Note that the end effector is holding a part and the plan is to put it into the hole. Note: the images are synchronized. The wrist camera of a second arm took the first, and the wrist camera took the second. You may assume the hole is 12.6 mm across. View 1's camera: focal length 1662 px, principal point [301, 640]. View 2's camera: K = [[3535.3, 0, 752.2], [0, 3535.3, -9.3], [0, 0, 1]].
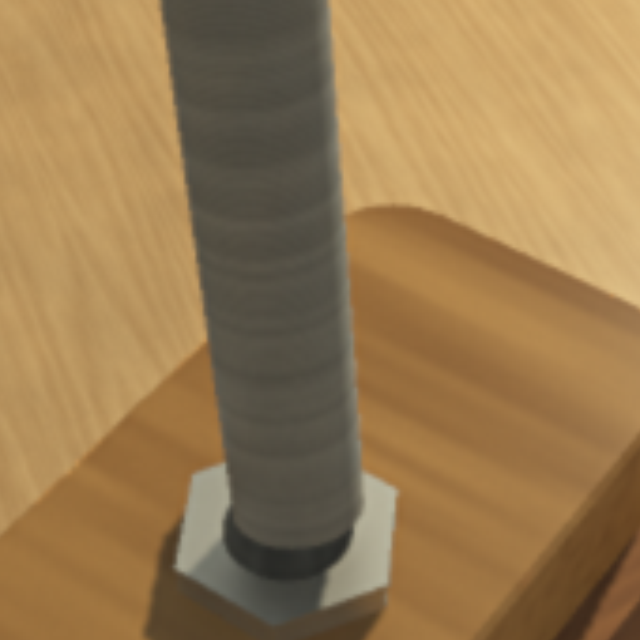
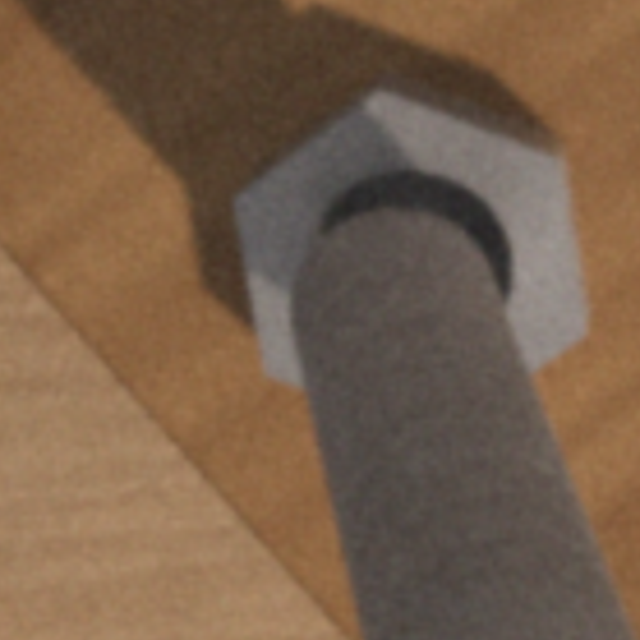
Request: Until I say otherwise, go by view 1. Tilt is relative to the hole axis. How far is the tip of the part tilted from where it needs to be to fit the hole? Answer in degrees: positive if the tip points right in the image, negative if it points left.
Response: +3°
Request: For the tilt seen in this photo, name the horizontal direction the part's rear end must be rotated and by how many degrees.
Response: Right, 3°
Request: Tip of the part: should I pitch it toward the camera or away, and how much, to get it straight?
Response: Away, 11°
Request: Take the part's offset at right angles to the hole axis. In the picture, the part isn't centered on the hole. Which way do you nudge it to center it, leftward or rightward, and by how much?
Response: Leftward, 1.1 mm
